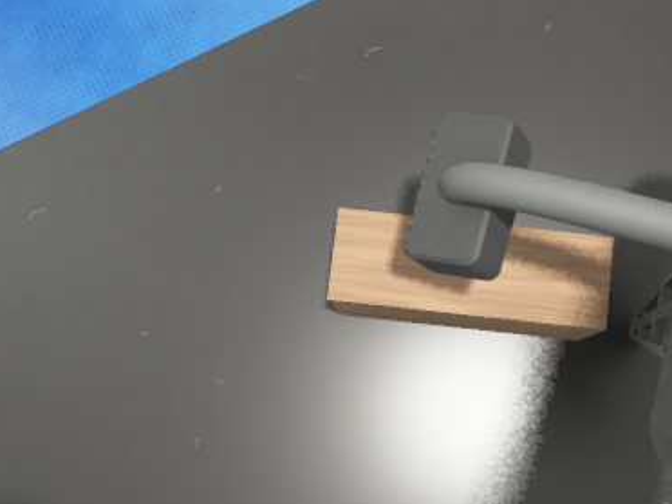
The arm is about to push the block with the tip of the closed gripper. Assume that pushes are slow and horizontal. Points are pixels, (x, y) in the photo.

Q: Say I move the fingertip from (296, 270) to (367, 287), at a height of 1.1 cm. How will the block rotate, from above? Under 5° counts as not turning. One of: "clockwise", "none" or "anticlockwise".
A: none
